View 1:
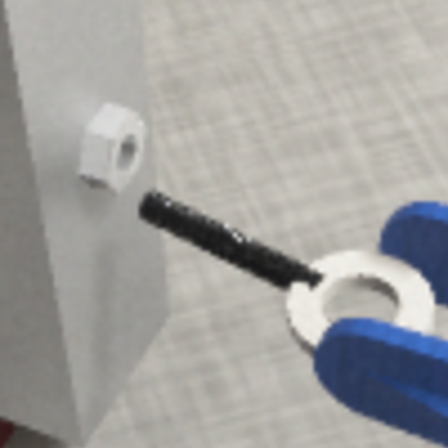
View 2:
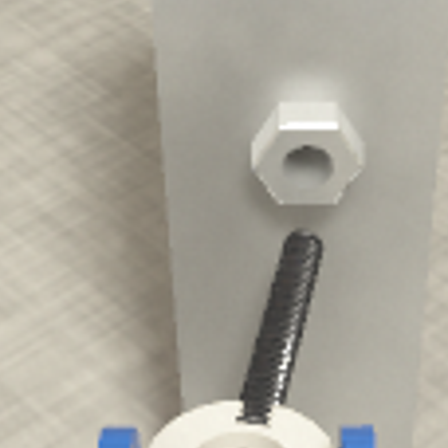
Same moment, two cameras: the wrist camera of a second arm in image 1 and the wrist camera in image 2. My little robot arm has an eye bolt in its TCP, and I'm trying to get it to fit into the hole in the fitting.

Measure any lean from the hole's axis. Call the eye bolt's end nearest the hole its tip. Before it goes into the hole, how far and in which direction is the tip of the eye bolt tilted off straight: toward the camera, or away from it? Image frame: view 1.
7° away from the camera
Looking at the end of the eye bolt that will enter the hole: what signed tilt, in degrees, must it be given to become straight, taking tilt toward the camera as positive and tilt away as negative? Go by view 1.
7°
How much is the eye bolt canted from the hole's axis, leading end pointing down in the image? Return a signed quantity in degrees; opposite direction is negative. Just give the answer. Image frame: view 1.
-8
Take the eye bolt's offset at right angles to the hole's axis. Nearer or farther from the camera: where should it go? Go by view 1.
nearer
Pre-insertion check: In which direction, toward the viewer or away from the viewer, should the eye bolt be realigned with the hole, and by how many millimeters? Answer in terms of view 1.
Toward the viewer, 7 mm
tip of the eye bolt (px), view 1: (147, 204)
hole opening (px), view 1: (127, 153)
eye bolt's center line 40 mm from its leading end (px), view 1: (369, 315)
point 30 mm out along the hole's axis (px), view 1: (313, 209)
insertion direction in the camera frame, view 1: [-0.88, -0.31, 0.35]
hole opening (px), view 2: (307, 167)
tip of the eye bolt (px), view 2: (304, 244)
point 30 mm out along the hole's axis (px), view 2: (311, 345)
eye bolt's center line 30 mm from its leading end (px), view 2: (256, 423)
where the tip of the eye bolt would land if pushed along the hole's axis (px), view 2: (303, 229)
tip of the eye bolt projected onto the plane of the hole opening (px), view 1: (131, 199)
